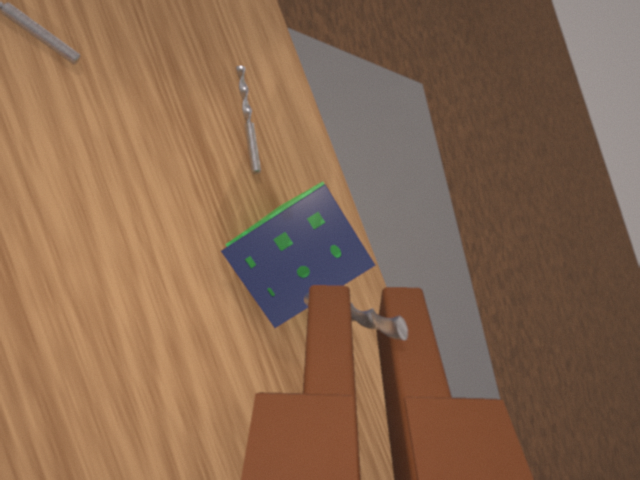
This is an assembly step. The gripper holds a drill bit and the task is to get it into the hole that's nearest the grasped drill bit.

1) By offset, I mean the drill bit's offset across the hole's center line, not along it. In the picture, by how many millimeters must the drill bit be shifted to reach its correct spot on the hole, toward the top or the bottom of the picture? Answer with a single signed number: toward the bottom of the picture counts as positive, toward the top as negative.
-1.1 mm

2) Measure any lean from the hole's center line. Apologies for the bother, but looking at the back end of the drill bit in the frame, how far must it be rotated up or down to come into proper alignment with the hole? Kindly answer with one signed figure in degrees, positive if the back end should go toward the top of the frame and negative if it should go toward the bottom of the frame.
-11°

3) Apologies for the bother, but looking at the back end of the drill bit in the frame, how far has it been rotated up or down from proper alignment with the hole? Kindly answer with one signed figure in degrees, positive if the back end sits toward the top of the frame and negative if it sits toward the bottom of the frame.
+11°

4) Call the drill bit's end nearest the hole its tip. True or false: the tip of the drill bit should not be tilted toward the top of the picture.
False

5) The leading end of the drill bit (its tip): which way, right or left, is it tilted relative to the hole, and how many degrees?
Left, 16°

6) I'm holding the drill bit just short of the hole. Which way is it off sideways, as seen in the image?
Right.

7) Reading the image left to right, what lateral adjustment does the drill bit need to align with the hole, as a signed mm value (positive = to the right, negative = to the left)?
-2.3 mm

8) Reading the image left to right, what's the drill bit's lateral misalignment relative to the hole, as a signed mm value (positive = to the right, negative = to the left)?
+2.3 mm
